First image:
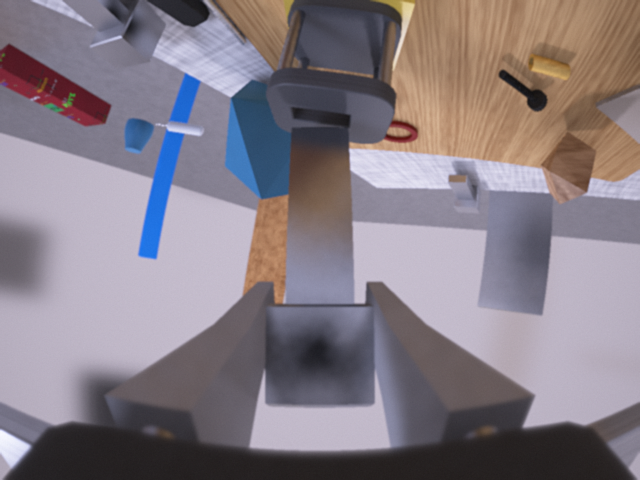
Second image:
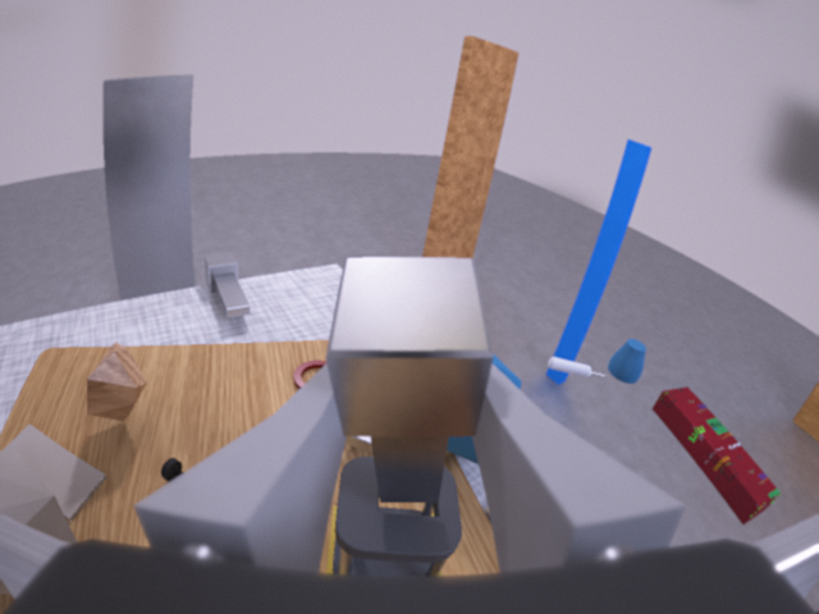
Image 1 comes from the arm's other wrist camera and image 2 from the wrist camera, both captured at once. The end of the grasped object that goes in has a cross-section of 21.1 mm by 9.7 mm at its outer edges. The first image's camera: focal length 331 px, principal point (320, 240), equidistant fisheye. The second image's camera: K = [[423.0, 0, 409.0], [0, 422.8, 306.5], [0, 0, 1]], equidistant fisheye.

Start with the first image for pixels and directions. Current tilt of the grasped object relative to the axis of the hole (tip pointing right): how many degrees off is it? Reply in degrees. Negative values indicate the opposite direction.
-8
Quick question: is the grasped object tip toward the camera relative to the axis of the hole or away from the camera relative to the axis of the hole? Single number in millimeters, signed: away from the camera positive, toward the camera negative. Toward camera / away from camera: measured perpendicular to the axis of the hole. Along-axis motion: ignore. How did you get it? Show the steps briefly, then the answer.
The first image: tip at (320, 133), hole at (320, 117)
The second image: tip at (409, 491), hole at (408, 502)
Let g be the gap along the axis, d the offset away from the first image's camera, and s the offset to the right in the first image
s ≈ 0.8 mm
In the first image it looks 6.2 mm out along the axis: 0.9 g + 0.43 d = 6.2
In the second image it looks 4.0 mm out along the axis: 0.57 g + 0.81 d - 0.13 s = 4.0
Solving: g = 6.7 mm, d = 0.3 mm
Answer: 0.3
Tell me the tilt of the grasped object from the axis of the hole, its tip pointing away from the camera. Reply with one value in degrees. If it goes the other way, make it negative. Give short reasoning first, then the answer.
If it were straight, the grasped object would be seen about 67° from end-on
It's seen about 55° from end-on
Its rear end leans 67 - 55 = 12° toward the camera, so its tip points away from the camera
Answer: 12
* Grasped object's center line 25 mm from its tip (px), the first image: (320, 191)
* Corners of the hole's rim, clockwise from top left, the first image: (290, 107), (350, 115), (348, 127), (293, 119)
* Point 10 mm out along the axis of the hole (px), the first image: (316, 140)
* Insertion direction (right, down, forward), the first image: [0.16, -0.98, 0.08]
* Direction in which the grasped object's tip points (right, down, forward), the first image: [0.00, -0.96, 0.29]
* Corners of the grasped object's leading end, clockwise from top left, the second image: (383, 481), (435, 481), (436, 501), (382, 501)
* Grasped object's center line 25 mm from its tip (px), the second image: (409, 462)
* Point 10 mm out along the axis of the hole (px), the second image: (413, 487)
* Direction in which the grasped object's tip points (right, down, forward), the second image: [0.00, 0.74, 0.67]
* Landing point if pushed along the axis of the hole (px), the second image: (406, 501)
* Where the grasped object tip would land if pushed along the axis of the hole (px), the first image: (322, 118)
